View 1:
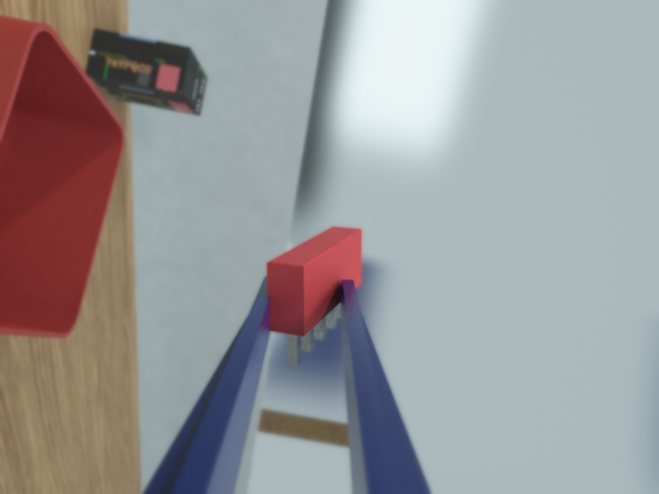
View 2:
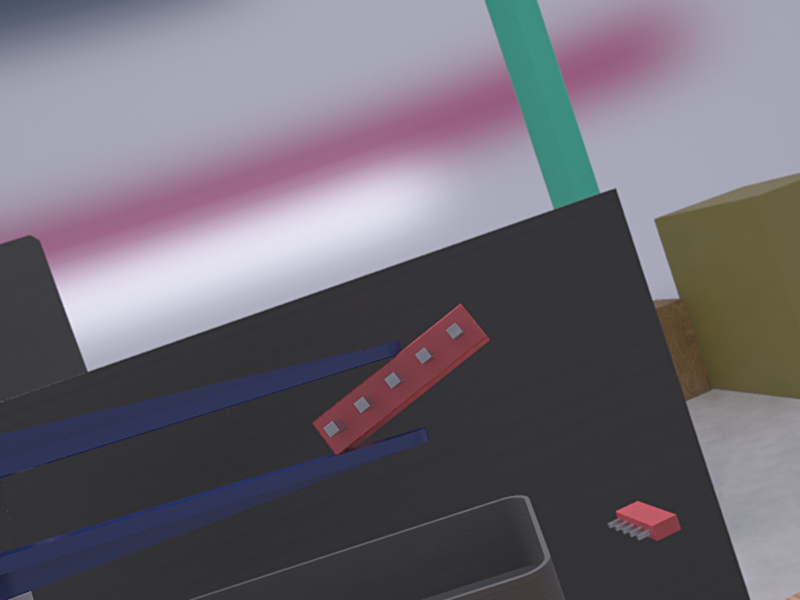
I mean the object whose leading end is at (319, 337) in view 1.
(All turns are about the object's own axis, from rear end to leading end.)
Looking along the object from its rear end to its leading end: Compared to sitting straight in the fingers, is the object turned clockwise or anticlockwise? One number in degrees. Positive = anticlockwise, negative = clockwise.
-21

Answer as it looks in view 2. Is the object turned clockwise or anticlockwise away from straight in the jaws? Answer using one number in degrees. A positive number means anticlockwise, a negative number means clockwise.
21

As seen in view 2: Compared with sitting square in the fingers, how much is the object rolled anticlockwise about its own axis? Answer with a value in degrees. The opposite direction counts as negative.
21

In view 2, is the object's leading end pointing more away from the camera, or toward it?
Toward
